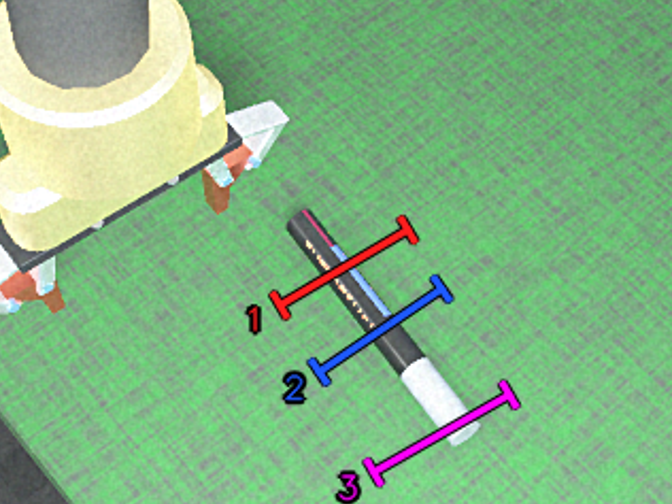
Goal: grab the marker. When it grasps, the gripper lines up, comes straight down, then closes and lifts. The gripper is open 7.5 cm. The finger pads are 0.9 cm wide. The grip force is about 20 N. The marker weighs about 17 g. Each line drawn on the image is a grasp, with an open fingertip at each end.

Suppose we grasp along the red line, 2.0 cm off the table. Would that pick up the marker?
No
